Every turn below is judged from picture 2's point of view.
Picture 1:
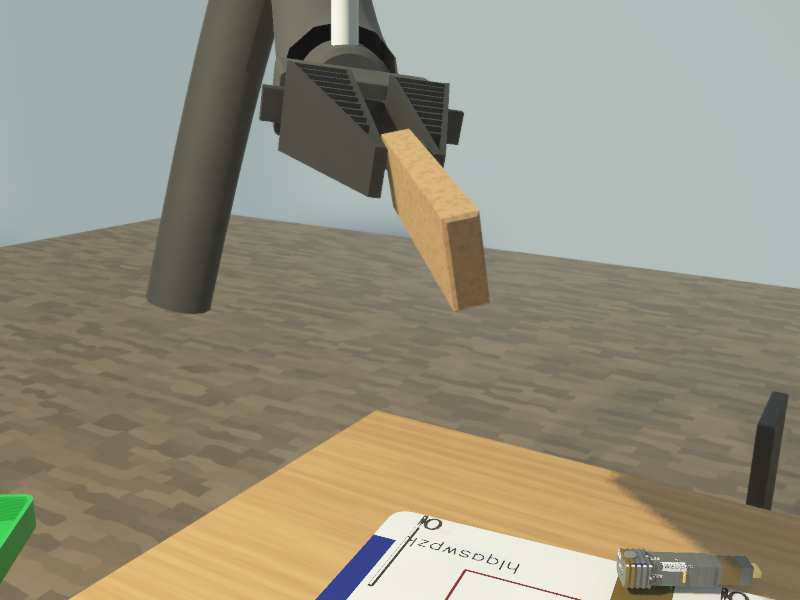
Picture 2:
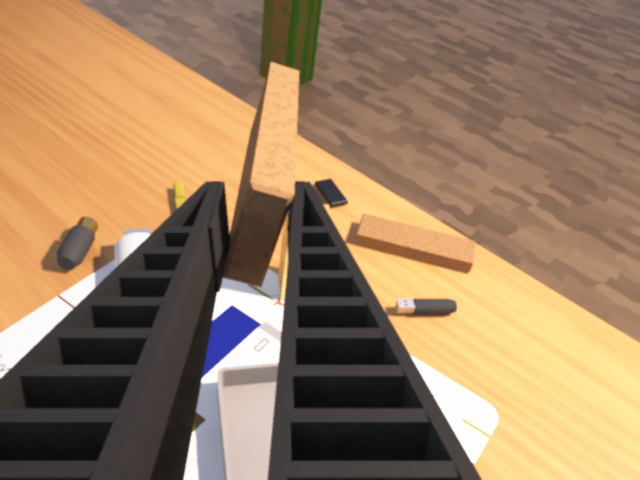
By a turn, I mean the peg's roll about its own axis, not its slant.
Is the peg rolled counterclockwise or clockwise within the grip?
clockwise
